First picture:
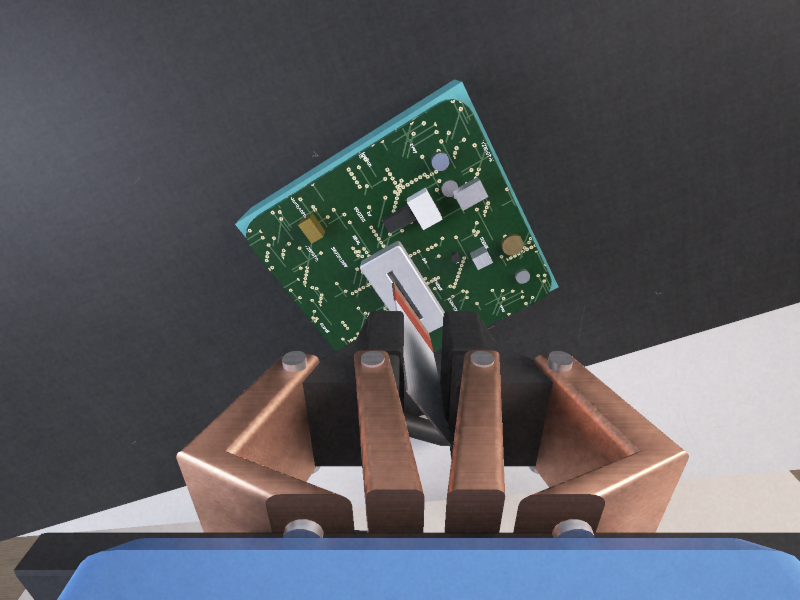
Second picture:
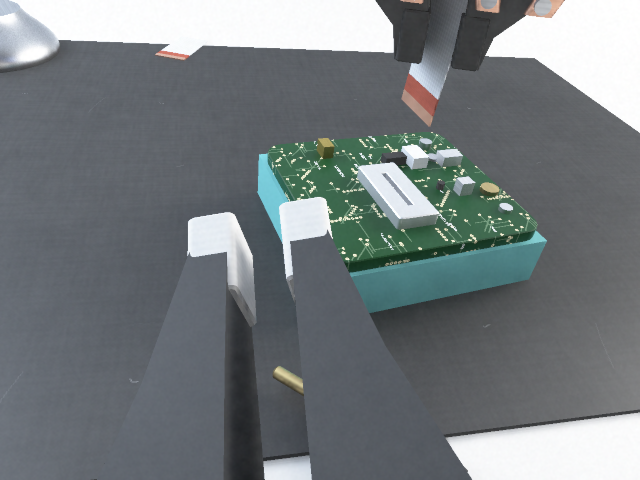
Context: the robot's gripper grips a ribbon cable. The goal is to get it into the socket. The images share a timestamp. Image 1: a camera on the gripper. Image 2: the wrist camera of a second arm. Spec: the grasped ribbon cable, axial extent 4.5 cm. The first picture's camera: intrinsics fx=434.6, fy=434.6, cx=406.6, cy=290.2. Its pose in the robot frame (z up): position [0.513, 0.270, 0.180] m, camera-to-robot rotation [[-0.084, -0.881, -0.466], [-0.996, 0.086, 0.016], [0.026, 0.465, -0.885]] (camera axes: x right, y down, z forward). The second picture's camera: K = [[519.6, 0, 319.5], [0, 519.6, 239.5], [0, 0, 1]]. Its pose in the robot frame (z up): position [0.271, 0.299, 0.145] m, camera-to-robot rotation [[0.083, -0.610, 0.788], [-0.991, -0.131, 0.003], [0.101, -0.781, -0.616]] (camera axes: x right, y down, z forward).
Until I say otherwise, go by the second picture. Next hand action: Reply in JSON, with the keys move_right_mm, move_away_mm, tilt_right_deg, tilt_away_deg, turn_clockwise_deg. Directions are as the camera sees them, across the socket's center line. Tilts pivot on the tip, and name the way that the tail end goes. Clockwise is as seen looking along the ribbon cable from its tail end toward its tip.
{"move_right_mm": -0.3, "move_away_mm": -10.2, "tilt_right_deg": -4, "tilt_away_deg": 1, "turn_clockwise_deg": 0}
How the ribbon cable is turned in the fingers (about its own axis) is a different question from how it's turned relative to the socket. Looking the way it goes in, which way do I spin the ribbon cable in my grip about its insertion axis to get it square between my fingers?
Clockwise
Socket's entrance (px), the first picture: x=405, y=296
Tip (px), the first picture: x=411, y=309
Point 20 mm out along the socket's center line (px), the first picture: x=407, y=326
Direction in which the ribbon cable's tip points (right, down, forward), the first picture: [-0.09, -0.48, 0.87]
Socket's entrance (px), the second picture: x=396, y=187
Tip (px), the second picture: x=415, y=112
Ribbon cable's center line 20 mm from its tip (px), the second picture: x=431, y=57
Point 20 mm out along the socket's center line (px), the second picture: x=407, y=140
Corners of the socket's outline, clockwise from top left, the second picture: x=381, y=172, x=386, y=172, x=413, y=204, x=408, y=204
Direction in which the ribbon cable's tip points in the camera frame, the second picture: [-0.16, 0.76, 0.63]
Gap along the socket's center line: 26.3 mm
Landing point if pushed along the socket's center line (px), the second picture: x=400, y=174
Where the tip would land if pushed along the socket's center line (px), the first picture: x=408, y=271
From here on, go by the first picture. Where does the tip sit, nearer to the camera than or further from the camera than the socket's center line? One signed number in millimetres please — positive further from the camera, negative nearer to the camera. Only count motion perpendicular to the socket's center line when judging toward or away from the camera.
-10.1
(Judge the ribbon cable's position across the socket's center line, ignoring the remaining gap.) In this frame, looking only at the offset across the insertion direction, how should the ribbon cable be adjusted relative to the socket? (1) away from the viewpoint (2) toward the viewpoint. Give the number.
1
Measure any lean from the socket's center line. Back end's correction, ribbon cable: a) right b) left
b
